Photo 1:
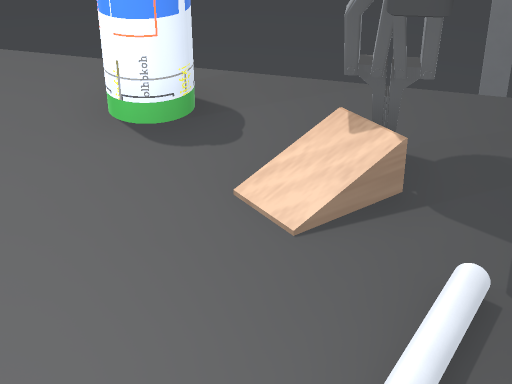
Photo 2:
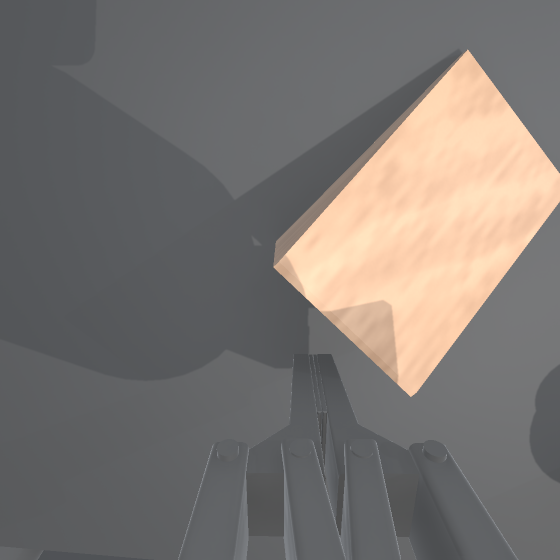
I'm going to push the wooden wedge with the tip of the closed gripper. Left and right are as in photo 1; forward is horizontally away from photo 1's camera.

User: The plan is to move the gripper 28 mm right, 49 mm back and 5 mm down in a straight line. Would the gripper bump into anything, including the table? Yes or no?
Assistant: No
